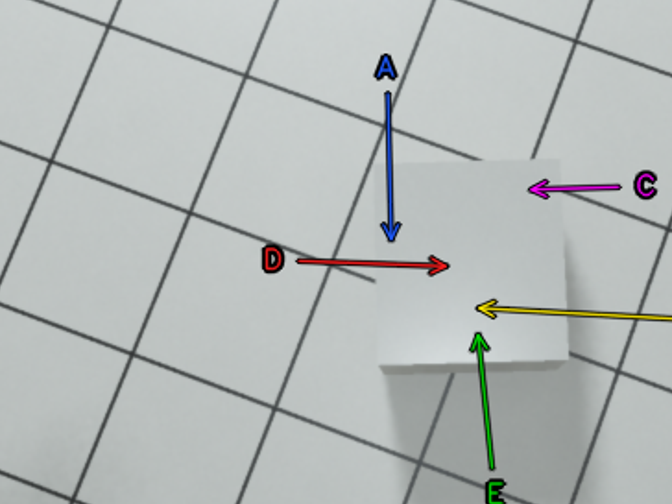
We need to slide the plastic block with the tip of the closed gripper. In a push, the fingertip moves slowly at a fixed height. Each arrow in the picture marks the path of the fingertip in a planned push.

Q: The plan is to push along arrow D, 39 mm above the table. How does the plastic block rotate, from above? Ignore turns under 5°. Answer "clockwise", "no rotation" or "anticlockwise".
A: no rotation
